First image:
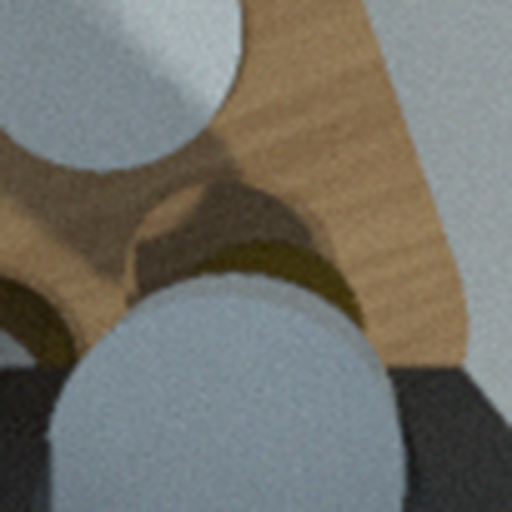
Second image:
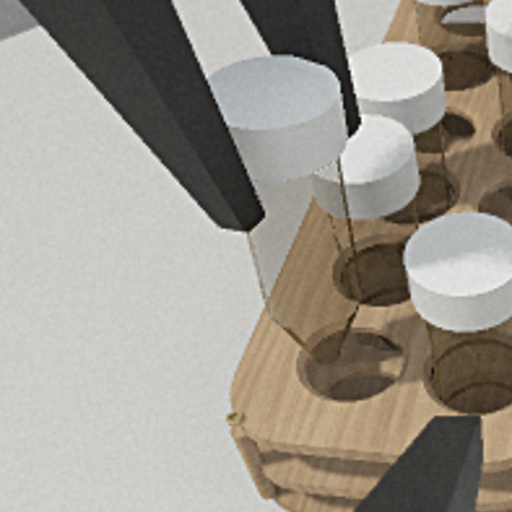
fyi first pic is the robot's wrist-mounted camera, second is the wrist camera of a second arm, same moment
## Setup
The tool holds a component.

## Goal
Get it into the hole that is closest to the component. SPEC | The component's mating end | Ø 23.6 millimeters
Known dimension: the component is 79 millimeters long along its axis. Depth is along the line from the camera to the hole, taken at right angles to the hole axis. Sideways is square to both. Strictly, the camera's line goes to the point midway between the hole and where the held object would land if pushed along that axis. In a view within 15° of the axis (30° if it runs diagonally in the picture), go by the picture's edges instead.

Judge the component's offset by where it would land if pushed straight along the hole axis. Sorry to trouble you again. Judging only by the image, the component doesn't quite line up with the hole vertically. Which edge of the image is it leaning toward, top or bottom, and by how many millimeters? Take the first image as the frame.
Bottom, 2.5 mm
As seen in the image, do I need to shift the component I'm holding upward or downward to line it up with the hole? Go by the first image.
upward
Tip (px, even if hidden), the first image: [274, 310]
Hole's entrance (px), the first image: [223, 283]
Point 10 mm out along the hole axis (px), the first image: [223, 295]
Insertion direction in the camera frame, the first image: [0.00, -0.17, 0.99]
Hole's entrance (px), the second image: [353, 358]
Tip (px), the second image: [327, 357]
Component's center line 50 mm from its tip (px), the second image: [294, 204]
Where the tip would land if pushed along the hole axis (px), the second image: [331, 371]
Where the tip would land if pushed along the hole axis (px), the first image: [272, 302]
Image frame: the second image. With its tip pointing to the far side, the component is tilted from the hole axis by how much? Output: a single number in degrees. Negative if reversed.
-3
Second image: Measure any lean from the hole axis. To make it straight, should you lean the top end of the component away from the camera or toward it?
toward
